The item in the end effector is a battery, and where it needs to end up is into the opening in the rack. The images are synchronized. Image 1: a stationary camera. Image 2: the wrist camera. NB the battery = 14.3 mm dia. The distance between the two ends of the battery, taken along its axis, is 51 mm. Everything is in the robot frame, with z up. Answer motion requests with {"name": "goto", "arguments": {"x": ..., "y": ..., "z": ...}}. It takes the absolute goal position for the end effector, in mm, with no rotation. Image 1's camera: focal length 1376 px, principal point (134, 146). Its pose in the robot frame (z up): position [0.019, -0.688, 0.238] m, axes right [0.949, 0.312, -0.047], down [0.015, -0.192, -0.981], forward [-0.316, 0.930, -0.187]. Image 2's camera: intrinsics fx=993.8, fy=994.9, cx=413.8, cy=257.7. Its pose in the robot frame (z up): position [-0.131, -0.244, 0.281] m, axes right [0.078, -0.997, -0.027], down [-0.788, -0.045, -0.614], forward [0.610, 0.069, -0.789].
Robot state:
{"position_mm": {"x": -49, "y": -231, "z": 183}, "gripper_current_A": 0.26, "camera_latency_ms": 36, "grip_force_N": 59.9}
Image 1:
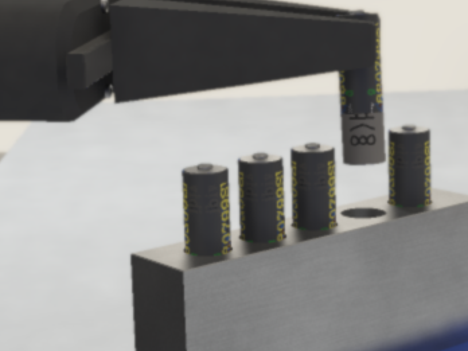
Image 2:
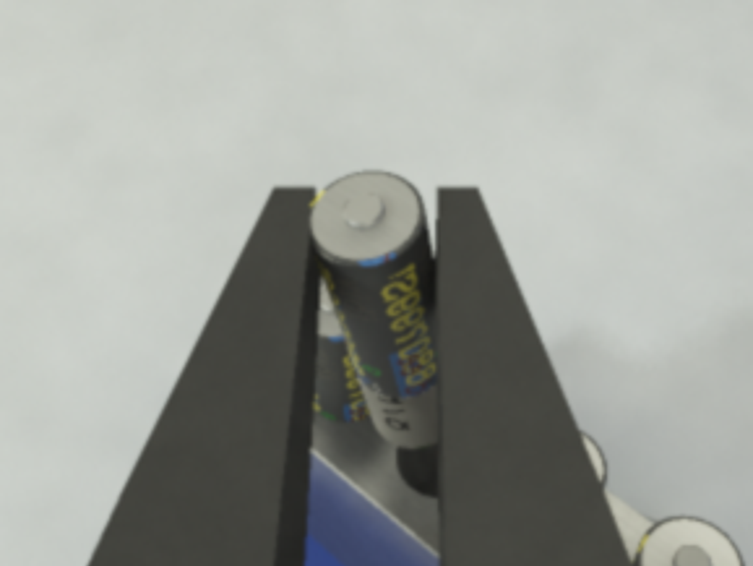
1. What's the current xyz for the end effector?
{"x": -49, "y": -231, "z": 183}
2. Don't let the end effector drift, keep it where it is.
{"name": "goto", "arguments": {"x": -49, "y": -231, "z": 183}}
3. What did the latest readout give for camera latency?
36 ms
